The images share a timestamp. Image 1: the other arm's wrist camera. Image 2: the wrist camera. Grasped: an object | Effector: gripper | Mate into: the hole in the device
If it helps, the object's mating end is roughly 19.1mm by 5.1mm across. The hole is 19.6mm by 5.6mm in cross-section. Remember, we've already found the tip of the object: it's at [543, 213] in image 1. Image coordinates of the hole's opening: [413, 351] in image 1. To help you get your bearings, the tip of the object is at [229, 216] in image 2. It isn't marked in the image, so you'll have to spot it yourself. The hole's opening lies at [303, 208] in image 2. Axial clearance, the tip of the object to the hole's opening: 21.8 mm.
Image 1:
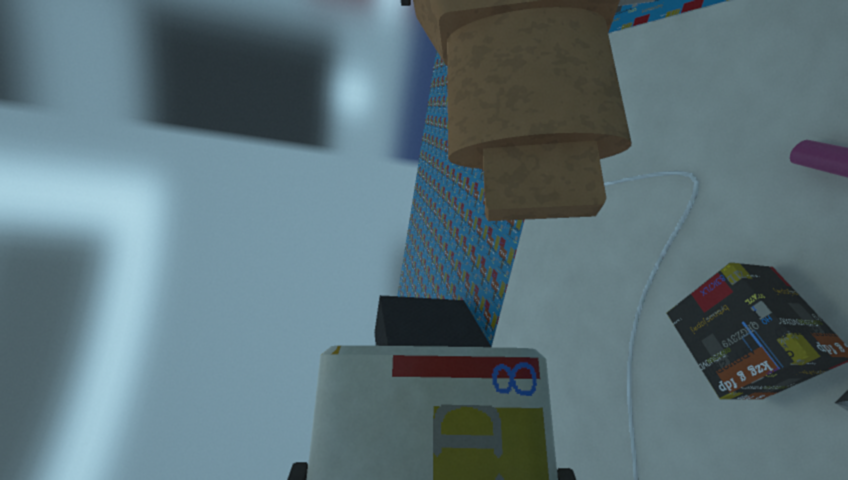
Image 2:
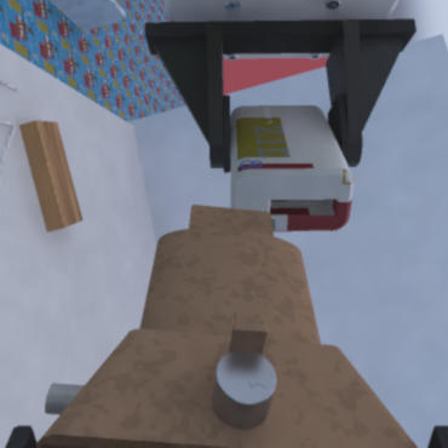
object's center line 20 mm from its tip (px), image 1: [532, 116]
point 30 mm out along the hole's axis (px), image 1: [416, 204]
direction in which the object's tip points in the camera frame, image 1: [-0.02, 0.94, -0.35]
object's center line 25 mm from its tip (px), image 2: [230, 293]
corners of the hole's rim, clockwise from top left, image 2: [270, 201], [337, 200], [335, 216], [270, 216]
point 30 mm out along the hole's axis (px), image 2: [321, 281]
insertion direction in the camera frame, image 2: [0.01, -0.49, 0.87]
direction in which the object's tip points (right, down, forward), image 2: [0.01, -0.49, 0.87]
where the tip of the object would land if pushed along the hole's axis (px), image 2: [229, 170]
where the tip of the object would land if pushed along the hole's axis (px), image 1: [557, 347]
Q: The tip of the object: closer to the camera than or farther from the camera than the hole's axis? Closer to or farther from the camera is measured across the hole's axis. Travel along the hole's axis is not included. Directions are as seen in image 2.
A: closer
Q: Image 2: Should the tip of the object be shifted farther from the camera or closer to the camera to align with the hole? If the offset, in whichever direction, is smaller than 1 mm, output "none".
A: farther
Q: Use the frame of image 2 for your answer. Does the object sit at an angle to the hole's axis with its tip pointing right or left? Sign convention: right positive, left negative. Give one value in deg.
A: 0
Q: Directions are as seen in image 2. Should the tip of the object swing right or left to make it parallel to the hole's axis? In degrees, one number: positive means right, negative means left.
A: 0
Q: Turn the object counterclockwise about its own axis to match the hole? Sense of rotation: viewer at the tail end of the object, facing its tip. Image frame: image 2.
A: yes
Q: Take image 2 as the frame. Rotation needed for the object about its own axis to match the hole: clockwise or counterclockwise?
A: counterclockwise
